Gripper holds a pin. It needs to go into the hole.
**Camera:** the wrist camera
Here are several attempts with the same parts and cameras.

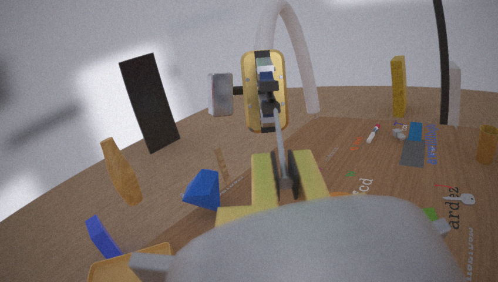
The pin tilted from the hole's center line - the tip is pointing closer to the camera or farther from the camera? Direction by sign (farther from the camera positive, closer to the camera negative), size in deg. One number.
-2.7

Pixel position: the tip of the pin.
[275, 108]

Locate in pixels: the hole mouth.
[271, 101]

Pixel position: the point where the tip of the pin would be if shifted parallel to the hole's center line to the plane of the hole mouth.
[271, 96]

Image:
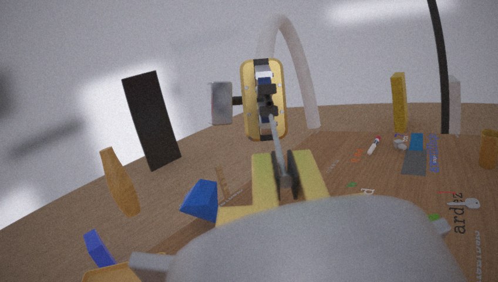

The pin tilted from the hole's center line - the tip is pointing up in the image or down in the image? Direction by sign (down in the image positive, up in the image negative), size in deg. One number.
-4.6

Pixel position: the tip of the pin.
[270, 113]

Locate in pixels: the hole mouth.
[269, 104]

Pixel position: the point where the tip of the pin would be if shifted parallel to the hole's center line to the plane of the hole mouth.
[267, 104]
